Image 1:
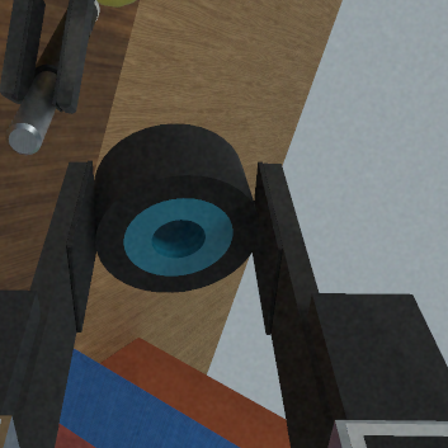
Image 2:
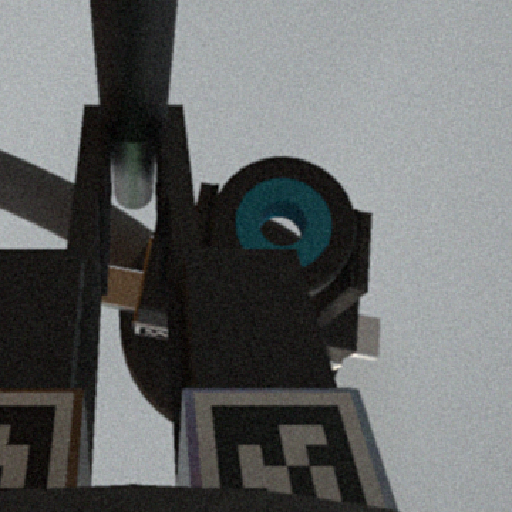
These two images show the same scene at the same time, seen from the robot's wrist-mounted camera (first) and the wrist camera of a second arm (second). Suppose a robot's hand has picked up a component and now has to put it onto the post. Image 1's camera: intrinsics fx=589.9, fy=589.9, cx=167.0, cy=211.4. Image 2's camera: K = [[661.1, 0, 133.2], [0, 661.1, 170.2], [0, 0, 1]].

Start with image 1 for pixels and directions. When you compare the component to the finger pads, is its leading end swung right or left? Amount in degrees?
7° left

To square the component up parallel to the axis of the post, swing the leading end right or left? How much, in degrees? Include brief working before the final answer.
Leading end at (168, 183)
10 mm back along its center line: (174, 214)
If it were straight, that would be at (168, 208)
The difference has a component of 7.6 px right
At about 4.68 px/mm, that's 7.6 / 4.68 = 1.6 mm
Its rear end leans asin(1.6 / 10) = 9° that way, so its leading end points left
Answer: 9° right

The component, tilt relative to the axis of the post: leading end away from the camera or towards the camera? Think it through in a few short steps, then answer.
Leading end at (168, 183)
10 mm back along its center line: (174, 214)
If it were straight, that would be at (168, 208)
The difference has a component of 4.3 px away from the camera
At about 3.97 px/mm, that's 4.3 / 3.97 = 1.1 mm
Its rear end leans asin(1.1 / 10) = 6° that way, so its leading end points towards the camera
Answer: towards
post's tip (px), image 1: (22, 141)
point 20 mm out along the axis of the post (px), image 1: (2, 185)
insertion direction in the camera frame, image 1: [0.01, -0.56, 0.83]
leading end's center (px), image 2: (282, 222)
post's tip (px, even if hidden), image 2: (133, 193)
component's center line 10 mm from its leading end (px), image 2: (280, 231)
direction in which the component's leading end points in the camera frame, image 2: [-0.15, -0.30, -0.94]
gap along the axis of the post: 11.9 mm
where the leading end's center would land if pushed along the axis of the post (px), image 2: (293, 204)
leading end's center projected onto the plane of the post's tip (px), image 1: (169, 158)

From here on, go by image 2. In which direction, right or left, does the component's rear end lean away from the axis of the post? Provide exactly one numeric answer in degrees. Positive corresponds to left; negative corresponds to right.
-6
